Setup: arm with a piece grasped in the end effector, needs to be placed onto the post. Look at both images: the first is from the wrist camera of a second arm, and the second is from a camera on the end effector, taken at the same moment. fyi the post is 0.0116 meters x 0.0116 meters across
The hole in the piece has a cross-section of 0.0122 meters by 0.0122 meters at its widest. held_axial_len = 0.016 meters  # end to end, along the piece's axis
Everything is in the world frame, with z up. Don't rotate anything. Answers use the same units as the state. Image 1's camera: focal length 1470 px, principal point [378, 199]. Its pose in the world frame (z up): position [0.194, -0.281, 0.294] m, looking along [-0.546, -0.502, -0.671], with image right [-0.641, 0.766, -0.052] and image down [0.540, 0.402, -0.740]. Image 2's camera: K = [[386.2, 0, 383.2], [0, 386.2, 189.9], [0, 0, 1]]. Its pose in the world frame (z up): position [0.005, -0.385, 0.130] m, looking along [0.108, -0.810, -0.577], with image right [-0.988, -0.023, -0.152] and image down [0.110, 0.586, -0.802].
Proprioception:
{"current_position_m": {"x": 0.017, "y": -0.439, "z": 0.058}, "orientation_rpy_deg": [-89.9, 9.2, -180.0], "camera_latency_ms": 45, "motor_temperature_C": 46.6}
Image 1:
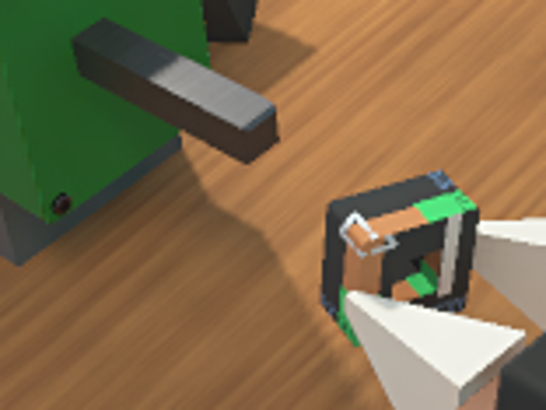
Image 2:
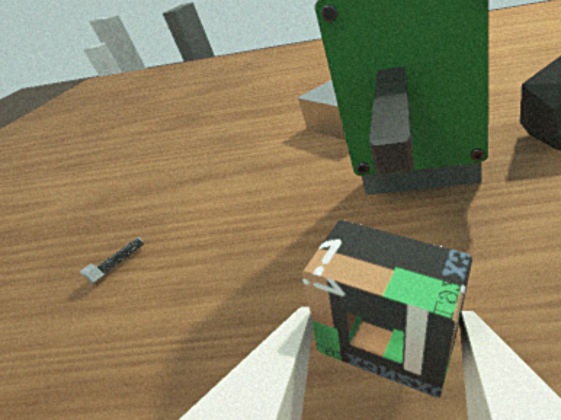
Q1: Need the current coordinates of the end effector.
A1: {"x": 0.017, "y": -0.439, "z": 0.058}

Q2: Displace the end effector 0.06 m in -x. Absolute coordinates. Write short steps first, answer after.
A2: Now at {"x": 0.017, "y": -0.439, "z": 0.058}
Move by {"x": -0.060, "y": 0.000, "z": 0.000}
x: 0.017 - 0.060 = -0.043
y: -0.439 + 0.000 = -0.439
z: 0.058 + 0.000 = 0.058
=> {"x": -0.043, "y": -0.439, "z": 0.058}
